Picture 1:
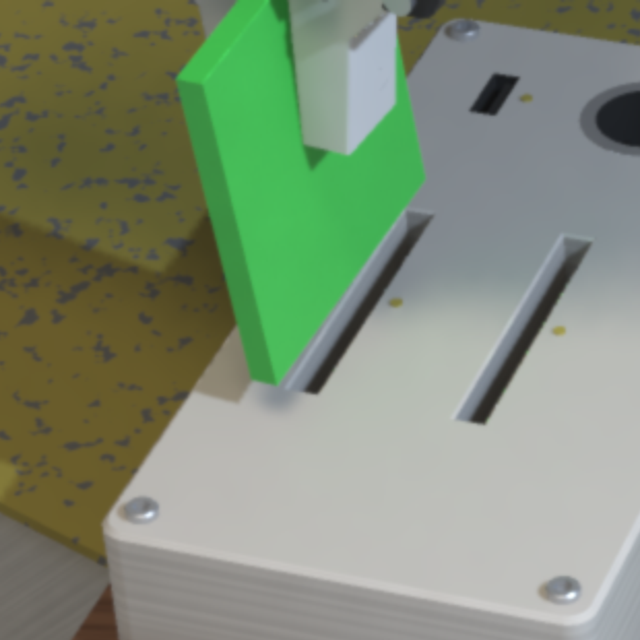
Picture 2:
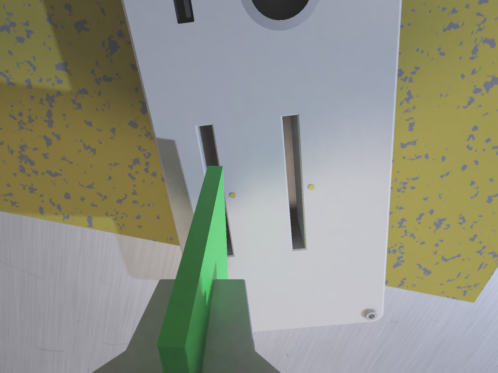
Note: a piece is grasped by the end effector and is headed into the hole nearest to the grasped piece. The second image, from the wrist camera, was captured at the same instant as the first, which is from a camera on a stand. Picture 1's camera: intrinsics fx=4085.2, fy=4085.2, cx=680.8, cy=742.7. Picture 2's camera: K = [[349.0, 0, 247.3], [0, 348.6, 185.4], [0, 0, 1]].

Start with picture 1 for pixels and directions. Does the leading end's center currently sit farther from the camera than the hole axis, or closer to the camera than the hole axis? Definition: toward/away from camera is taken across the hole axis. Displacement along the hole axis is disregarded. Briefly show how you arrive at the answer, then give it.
Picture 1: leading end at (340, 278), hole at (362, 297)
Picture 2: leading end at (219, 232), hole at (216, 196)
Let g be the gap along the axis, d the offset away from picture 1's camera, and s the offset to the right in picture 1
s ≈ -3.0 mm
In picture 1 it looks 3.2 mm out along the axis: 0.82 g + 0.57 d = 3.2
In picture 2 it looks 11.1 mm out along the axis: 0.46 g - 0.66 d - 0.6 s = 11.1
Solving: g = 9.2 mm, d = -7.7 mm
So: Closer
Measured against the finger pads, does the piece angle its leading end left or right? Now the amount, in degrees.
Right, 2 deg
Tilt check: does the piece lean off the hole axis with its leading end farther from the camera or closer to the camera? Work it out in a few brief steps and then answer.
If it were straight, the piece would be seen about 55° from end-on
It's seen about 50° from end-on
Its back end leans 55 - 50 = 5° closer to the camera, so its leading end points farther from the camera
So: Farther
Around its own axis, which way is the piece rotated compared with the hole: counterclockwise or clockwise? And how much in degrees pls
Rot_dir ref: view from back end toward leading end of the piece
Clockwise, 7 deg
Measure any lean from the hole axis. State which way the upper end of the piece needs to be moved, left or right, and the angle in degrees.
Right, 6 degrees
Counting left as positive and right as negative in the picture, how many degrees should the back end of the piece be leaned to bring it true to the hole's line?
-6°
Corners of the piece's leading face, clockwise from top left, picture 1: (401, 175), (426, 180), (277, 387), (251, 381)
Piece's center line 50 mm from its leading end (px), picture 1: (281, 13)
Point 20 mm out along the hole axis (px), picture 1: (352, 189)
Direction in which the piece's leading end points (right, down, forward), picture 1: [0.11, 0.68, 0.73]
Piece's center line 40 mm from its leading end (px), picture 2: (200, 343)
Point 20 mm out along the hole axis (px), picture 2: (210, 228)
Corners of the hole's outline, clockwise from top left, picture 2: (196, 126), (211, 125), (233, 255), (220, 257)
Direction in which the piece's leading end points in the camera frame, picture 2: [0.04, -0.53, 0.85]
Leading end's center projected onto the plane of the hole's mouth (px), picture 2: (221, 217)
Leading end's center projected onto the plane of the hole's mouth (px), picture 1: (345, 328)
